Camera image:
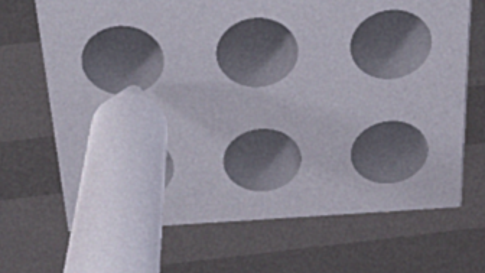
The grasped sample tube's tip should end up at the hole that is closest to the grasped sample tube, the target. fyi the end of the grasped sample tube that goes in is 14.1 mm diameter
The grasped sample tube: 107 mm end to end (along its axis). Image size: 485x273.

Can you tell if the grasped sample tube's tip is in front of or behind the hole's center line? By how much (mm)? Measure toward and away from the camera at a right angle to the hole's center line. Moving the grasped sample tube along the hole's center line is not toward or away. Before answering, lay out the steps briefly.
Tip at (133, 93), hole at (122, 60)
Gap along the axis ≈ 4.4 mm
Pushed straight in, it lands at (135, 80)
Its miss has a component of 18.2 px away from the viewer
Scale that way ≈ 4.25 px/mm
Offset = 18.2 / 4.25 = 4.3 mm
Final answer: Behind, 4.3 mm
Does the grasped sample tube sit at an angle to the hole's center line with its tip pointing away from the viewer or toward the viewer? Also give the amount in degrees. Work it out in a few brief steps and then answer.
If it were straight, the grasped sample tube would be seen about 35° from end-on
It's seen about 30° from end-on
Its tail end leans 35 - 30 = 5° toward the viewer, so its tip points away from the viewer
Final answer: Away, 5°
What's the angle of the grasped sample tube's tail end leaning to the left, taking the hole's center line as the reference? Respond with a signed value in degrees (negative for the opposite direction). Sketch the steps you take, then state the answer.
Tip at (133, 93)
30 mm back along its center line: (122, 182)
If it were straight, that would be at (124, 196)
The difference has a component of 3.1 px to the left
At about 5.92 px/mm, that's 3.1 / 5.92 = 0.5 mm
Its tail end leans asin(0.5 / 30) = 1° that way, so its tip points to the right
Final answer: 1
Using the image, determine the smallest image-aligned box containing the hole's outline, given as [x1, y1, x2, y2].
[81, 25, 164, 95]
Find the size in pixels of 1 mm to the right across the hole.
5.1
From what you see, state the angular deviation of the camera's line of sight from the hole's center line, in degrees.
34°
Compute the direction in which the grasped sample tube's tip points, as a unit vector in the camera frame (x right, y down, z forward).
[-0.04, -0.34, 0.94]
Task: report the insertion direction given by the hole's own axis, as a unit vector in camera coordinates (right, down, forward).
[-0.04, -0.43, 0.90]
